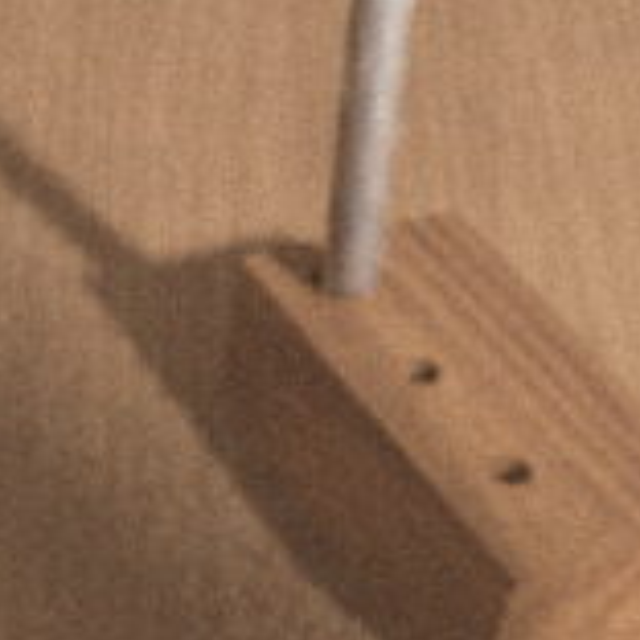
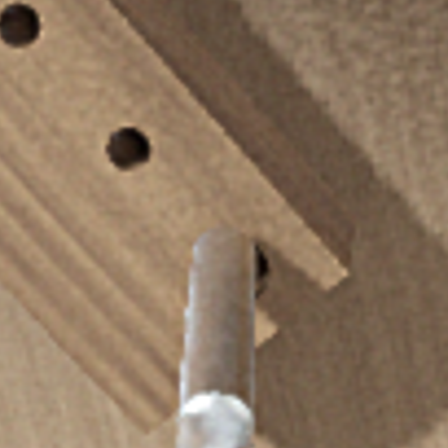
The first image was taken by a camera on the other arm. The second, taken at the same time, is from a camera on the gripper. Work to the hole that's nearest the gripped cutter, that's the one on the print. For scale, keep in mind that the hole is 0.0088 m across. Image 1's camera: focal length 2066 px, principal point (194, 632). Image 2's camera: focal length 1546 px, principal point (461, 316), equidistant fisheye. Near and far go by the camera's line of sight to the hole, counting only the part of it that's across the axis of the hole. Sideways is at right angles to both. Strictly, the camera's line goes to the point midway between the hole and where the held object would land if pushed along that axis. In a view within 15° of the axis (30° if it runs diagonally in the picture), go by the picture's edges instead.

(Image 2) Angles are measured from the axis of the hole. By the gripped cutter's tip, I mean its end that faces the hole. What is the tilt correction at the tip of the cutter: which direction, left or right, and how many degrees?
Right, 7.9°
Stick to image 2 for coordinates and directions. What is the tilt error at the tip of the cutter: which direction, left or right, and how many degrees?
Left, 7.9°
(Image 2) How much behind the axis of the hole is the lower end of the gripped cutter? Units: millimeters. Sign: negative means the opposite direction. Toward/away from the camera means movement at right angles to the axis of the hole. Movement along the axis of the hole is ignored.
-2.5
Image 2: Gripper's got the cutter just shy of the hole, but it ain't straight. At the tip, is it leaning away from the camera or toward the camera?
Toward
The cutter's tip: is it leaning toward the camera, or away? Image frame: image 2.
toward
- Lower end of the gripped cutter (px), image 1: (348, 285)
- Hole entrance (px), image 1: (340, 279)
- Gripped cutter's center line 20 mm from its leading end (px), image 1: (363, 155)
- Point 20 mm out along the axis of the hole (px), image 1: (365, 162)
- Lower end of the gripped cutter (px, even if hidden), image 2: (224, 251)
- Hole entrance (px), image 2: (237, 271)
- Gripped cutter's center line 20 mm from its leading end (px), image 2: (221, 322)
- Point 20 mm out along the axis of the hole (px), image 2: (219, 322)
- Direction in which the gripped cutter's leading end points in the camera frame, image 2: [-0.11, -0.47, 0.88]
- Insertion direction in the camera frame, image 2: [-0.02, -0.34, 0.94]
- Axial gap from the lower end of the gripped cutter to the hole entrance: 1.7 mm
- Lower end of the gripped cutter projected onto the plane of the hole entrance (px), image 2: (226, 248)
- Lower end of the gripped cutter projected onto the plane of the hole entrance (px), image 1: (346, 294)
